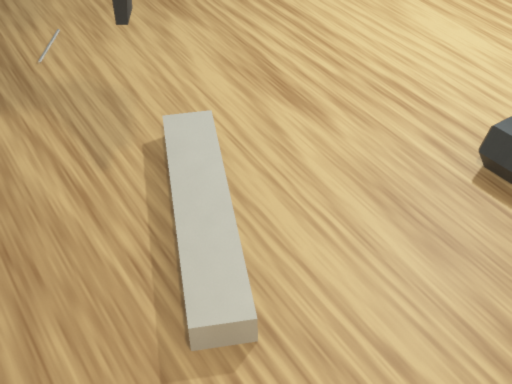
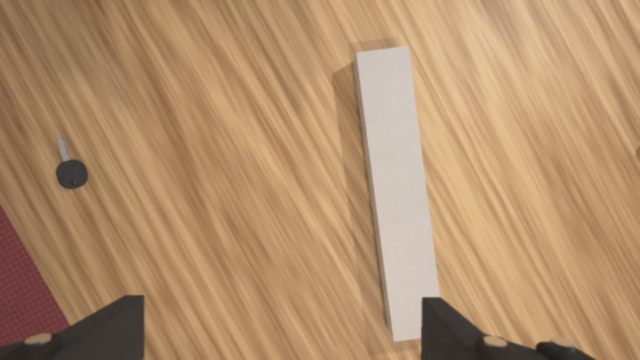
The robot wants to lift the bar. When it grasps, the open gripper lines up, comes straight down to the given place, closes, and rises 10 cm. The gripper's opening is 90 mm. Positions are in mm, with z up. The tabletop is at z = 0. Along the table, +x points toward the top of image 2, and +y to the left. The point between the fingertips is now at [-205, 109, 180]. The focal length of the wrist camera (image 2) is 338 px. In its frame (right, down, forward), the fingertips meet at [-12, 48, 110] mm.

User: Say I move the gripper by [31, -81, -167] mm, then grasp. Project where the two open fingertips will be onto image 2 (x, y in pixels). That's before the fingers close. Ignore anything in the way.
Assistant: [347, 195] and [456, 196]

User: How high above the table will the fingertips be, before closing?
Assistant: 13 mm

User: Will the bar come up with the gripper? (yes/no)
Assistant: yes
